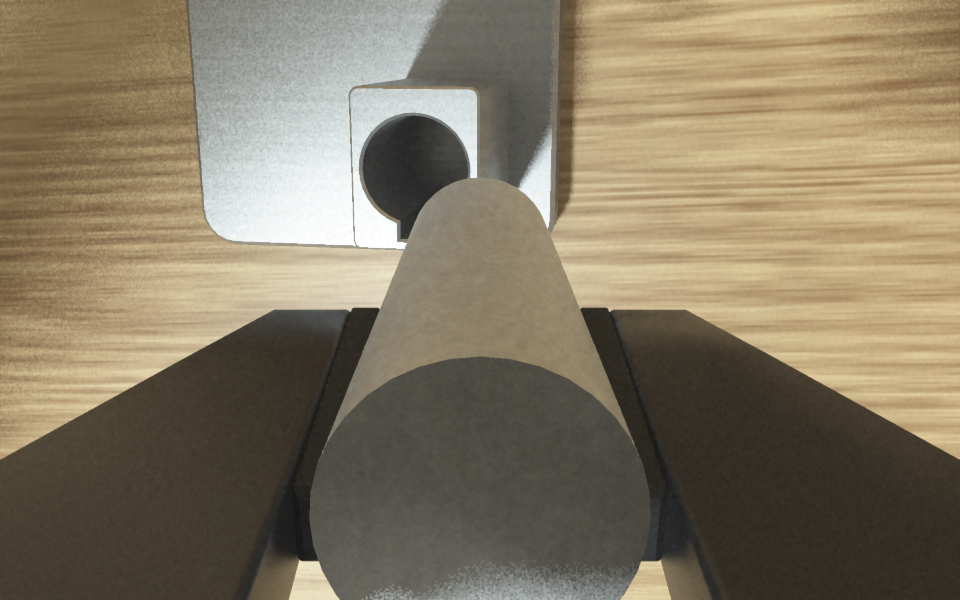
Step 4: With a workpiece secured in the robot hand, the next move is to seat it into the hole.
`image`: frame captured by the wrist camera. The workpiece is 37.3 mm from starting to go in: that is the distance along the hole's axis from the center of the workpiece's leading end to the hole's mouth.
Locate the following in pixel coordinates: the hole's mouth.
(414, 170)
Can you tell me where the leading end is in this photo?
(480, 246)
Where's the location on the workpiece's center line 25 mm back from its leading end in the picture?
(480, 301)
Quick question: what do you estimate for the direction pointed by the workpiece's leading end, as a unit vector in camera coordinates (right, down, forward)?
[0.00, -0.25, 0.97]
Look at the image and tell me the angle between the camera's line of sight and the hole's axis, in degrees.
15
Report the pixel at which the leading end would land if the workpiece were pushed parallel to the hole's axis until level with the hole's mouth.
(516, 196)
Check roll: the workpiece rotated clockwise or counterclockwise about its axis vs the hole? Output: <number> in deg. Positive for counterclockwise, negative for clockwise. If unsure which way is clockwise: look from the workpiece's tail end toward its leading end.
0
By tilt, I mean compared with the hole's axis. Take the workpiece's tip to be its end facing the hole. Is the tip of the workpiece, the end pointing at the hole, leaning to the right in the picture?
No
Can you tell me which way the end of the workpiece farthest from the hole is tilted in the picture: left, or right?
Right
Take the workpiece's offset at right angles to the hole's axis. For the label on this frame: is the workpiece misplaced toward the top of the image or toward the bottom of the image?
Bottom
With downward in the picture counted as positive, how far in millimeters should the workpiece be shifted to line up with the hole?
-3.7 mm
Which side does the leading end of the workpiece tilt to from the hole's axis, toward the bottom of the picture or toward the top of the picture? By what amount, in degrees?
1° down
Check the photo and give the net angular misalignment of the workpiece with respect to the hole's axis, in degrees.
9
